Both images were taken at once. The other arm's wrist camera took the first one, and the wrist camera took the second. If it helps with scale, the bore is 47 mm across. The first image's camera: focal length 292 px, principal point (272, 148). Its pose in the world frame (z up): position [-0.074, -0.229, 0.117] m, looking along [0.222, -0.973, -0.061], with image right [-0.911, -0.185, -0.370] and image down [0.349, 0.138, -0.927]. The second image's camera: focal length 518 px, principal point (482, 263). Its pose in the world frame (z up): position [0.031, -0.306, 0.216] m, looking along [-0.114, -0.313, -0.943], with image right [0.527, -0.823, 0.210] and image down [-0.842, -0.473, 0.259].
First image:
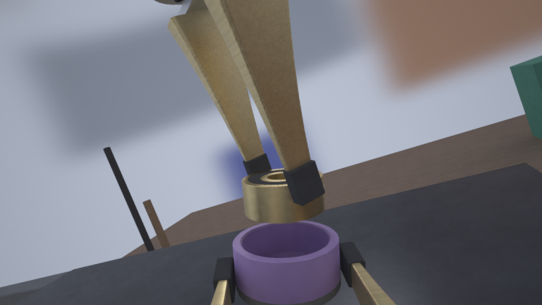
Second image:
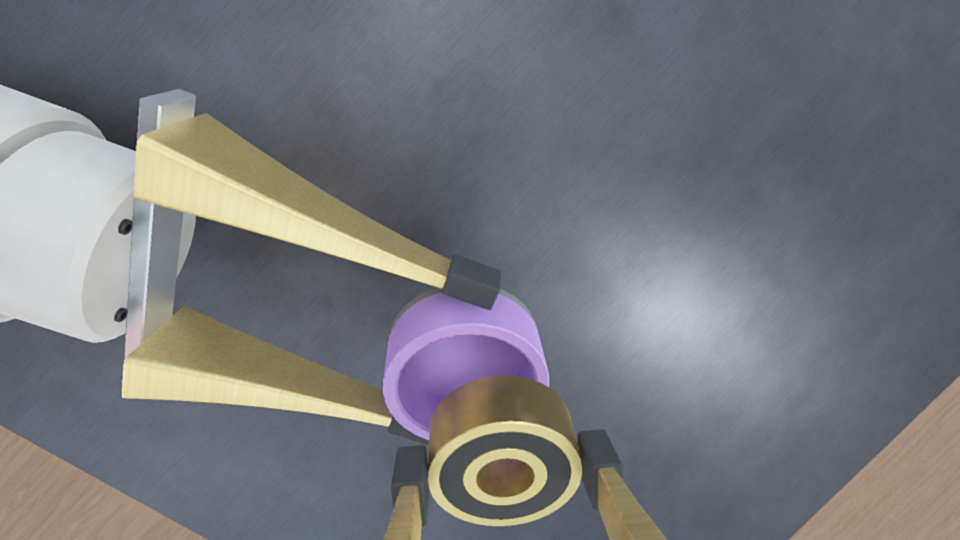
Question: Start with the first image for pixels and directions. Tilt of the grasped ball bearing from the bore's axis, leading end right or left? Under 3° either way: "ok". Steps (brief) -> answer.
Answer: Leading end at (284, 208)
10 mm back along its center line: (283, 191)
If it were straight, that would be at (283, 191)
The difference has a component of 0.3 px left
At about 1.75 px/mm, that's 0.3 / 1.75 = 0.2 mm
Its rear end leans asin(0.2 / 10) = 1° that way, so its leading end points right
=> ok
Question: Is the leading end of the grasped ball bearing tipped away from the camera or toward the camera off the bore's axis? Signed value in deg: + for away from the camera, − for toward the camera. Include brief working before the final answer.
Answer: If it were straight, the grasped ball bearing would be seen about 73° from end-on
It's seen about 71° from end-on
Its rear end leans 73 - 71 = 2° toward the camera, so its leading end points away from the camera
=> 2
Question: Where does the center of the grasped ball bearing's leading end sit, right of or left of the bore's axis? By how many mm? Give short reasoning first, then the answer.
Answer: Leading end at (284, 208), bore at (285, 237)
Gap along the axis ≈ 12.5 mm
Pushed straight in, it lands at (286, 229)
Its miss has a component of 1.6 px right
Scale that way ≈ 1.79 px/mm
Offset = 1.6 / 1.79 = 0.9 mm
=> Right, 0.9 mm
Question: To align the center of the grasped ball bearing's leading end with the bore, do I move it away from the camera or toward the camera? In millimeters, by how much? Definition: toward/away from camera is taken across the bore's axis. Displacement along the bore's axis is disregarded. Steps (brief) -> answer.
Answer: The first image: leading end at (284, 208), bore at (285, 237)
The second image: leading end at (500, 429), bore at (467, 390)
Let g be the gap along the axis, d the offset away from the first image's camera, and s the offset to the right in the first image
s ≈ 0.9 mm
In the first image it looks 16.0 mm out along the axis: 0.93 g + 0.37 d = 16.0
In the second image it looks 10.0 mm across the axis (right is positive): 0.89 d - 0.45 s = 10.0
Solving: g = 12.6 mm, d = 11.7 mm
=> Toward, 11.7 mm
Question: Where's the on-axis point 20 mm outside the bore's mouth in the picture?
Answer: (282, 200)
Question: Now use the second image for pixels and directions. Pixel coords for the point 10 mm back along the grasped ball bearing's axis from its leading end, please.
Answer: (502, 454)
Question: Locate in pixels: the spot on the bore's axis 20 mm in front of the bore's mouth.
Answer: (470, 437)
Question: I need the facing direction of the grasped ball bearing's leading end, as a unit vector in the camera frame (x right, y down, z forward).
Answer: [-0.05, -0.50, 0.87]
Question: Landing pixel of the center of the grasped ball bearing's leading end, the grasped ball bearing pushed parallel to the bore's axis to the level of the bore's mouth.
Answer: (496, 400)
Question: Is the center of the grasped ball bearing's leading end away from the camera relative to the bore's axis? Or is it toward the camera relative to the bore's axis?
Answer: Away
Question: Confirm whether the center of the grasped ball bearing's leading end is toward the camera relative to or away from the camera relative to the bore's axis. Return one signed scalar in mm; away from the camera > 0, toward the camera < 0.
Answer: 6.4
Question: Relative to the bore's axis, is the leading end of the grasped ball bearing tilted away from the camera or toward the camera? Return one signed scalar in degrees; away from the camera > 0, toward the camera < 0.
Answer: 2
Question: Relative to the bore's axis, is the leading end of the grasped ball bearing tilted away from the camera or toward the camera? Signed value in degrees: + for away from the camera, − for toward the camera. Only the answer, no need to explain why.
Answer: 2
